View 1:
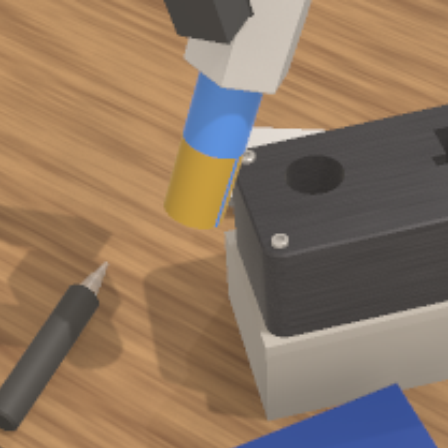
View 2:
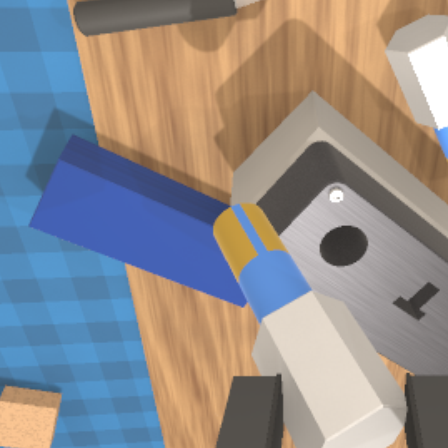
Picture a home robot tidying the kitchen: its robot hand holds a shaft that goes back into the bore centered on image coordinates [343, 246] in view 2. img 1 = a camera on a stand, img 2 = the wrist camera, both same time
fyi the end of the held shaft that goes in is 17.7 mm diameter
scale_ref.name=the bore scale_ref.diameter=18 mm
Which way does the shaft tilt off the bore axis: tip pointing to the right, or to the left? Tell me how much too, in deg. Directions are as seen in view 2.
left, 16 degrees

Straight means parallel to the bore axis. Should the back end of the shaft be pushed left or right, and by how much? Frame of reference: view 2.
Left, 16°

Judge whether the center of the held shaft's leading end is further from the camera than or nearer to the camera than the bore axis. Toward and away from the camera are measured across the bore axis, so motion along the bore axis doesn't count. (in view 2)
nearer

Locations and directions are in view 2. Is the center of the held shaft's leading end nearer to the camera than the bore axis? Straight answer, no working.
yes

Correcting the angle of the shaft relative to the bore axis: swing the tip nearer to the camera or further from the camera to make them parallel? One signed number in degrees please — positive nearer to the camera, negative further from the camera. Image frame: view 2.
-15

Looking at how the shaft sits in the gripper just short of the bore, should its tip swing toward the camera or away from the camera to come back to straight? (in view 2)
Its tip should swing 15° away from the camera.

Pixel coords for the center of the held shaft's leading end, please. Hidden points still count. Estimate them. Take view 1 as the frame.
(193, 210)

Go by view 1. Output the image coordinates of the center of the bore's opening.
(314, 174)

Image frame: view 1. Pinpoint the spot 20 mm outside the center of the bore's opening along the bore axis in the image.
(313, 118)

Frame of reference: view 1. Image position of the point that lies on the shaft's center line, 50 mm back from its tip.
(241, 47)

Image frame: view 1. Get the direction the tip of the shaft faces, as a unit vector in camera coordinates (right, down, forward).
[-0.24, 0.67, 0.70]

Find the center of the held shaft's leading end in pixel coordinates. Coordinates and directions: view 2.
(239, 224)

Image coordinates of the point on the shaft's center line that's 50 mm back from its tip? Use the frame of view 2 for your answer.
(305, 341)

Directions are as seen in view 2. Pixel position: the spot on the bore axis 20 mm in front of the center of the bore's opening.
(355, 280)

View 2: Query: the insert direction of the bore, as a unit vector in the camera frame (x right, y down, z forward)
[-0.18, -0.51, 0.84]

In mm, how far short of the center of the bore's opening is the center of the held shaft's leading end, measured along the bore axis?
6.8 mm

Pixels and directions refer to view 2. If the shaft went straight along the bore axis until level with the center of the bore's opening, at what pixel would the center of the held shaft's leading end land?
(238, 213)

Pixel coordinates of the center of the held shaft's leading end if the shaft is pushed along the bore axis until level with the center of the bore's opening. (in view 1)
(195, 228)

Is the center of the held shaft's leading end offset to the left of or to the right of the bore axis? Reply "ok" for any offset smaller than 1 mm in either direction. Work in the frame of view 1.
left

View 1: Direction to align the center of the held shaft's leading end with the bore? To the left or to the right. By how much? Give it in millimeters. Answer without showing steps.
right, 35.8 mm
